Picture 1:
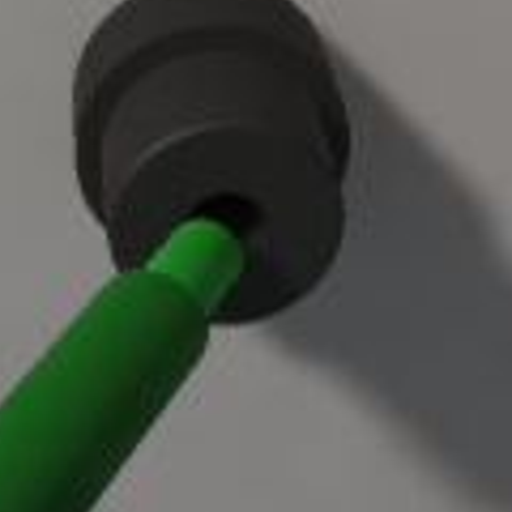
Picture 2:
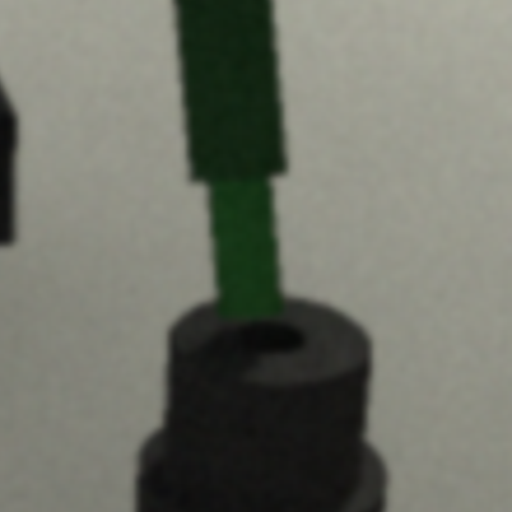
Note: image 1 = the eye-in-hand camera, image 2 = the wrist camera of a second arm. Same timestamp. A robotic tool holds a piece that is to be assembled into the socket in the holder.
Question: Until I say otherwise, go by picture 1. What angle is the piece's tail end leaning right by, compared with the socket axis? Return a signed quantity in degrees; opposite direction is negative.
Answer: -22
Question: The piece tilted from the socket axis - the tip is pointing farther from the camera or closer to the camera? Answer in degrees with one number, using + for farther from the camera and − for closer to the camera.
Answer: 7
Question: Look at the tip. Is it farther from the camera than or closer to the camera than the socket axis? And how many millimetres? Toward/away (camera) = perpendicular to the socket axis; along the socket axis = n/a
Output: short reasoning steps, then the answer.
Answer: Picture 1: tip at [206, 254], socket at [225, 229]
Picture 2: tip at [251, 315], socket at [270, 337]
Let g be the gap along the axis, d the offset away from picture 1's camera, and s the offset to the right in picture 1
s ≈ -1.6 mm
In picture 1 it looks 1.4 mm out along the axis: 0.48 g + 0.88 d + 0.01 s = 1.4
In picture 2 it looks 1.6 mm out along the axis: 0.88 g - 0.3 d - 0.36 s = 1.6
Solving: g = 1.4 mm, d = 0.8 mm
Answer: 0.8 mm farther
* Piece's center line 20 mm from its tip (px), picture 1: [98, 389]
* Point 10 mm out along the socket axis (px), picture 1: [239, 303]
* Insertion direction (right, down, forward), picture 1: [0.08, -0.53, 0.84]
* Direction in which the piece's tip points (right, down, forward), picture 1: [0.46, -0.45, 0.76]
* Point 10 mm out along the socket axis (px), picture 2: [277, 225]
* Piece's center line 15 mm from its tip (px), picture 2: [234, 129]
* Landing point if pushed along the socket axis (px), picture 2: [250, 332]
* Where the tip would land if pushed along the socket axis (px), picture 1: [204, 243]
